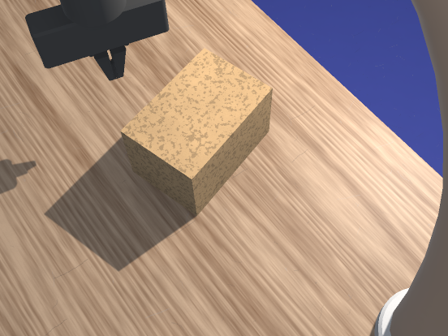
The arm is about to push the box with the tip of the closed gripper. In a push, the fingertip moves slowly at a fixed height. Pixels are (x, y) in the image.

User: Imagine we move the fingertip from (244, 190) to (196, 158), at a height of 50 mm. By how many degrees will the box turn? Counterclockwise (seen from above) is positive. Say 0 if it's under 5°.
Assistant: -21
